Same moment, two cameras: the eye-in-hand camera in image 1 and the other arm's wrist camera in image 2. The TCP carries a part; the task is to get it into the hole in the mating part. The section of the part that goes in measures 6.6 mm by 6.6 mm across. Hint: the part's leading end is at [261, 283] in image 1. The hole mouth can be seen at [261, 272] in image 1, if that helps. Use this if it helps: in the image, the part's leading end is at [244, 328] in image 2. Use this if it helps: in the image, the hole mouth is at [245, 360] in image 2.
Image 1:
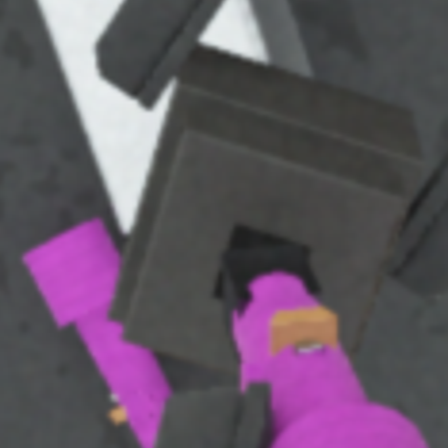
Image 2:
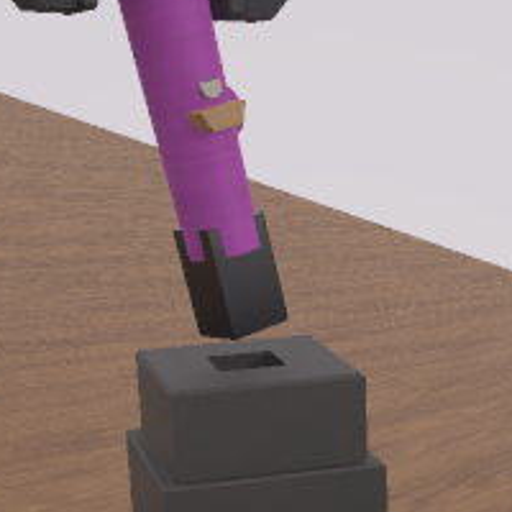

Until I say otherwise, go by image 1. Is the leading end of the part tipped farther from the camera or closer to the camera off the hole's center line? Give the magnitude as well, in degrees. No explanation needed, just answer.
closer, 5 degrees
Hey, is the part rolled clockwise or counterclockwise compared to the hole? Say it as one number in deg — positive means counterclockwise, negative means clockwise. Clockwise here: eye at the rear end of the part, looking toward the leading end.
20
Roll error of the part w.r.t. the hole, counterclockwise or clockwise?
counterclockwise
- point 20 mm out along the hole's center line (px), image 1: [258, 349]
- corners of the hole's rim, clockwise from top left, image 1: [234, 222], [312, 247], [288, 321], [211, 297]
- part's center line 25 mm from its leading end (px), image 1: [314, 414]
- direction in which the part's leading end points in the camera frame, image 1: [-0.21, -0.47, 0.86]
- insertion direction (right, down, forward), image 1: [-0.05, -0.40, 0.92]
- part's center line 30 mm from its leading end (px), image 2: [166, 14]
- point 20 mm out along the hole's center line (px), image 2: [235, 155]
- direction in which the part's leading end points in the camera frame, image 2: [0.22, 0.90, 0.37]
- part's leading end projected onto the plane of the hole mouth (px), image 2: [245, 361]
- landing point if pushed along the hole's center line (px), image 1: [262, 271]
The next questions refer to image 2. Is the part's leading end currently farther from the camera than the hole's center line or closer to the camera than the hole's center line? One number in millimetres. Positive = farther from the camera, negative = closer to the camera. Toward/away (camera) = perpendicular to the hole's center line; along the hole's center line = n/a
-0.1
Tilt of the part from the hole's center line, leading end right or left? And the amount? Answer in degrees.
right, 11 degrees
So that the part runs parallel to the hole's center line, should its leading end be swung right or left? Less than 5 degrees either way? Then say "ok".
left
